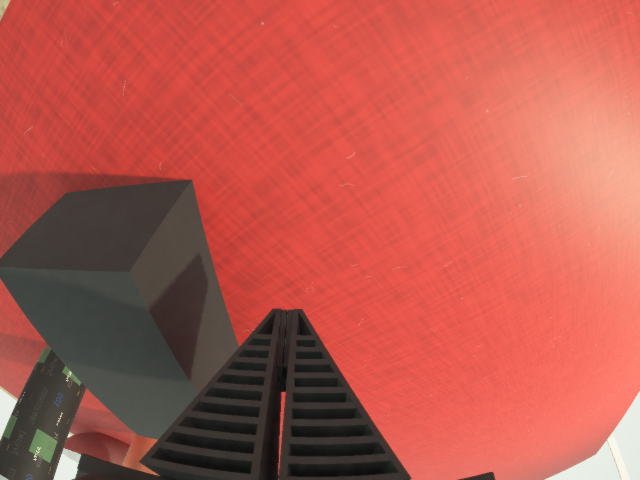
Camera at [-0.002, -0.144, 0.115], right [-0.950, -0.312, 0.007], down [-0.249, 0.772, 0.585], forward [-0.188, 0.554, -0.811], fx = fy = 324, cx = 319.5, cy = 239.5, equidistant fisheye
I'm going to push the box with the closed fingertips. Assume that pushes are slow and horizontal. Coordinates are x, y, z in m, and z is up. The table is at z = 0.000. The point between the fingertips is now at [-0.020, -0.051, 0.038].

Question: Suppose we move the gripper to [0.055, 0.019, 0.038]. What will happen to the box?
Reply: It slides along with almost no turn.

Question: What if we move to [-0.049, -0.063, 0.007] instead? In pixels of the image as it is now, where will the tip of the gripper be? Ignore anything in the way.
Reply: [363, 265]

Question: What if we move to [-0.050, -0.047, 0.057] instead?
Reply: [360, 383]

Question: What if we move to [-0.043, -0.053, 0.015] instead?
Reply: [342, 290]

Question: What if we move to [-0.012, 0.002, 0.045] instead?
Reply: [244, 394]

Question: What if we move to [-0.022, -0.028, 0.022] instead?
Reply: [281, 326]

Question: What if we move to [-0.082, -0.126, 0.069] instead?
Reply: [592, 266]

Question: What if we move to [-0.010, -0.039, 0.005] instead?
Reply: [266, 279]
